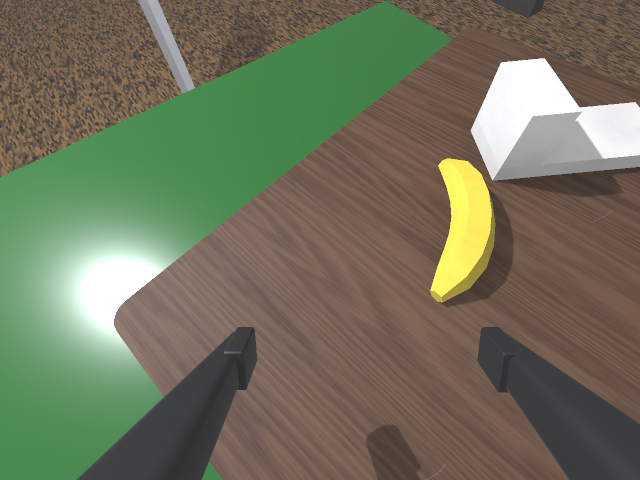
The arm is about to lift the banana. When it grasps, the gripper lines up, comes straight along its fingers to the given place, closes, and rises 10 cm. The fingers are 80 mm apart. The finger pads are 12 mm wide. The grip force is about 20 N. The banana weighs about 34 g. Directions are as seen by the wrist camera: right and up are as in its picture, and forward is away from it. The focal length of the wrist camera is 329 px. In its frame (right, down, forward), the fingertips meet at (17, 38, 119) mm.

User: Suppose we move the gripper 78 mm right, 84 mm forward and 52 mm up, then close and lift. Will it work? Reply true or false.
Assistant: true

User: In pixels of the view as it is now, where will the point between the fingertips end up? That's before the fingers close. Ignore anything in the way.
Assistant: (473, 216)

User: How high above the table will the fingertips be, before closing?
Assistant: 15 mm

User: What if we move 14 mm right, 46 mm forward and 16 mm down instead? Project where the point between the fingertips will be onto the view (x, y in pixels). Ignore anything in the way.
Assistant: (381, 346)

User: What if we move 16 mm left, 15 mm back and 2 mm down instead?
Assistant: (321, 365)

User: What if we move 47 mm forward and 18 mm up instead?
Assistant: (352, 278)

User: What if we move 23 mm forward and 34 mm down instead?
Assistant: (358, 405)

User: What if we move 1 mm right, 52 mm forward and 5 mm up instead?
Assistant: (353, 303)

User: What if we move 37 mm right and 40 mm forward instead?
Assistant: (431, 318)

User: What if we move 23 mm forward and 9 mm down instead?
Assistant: (358, 348)
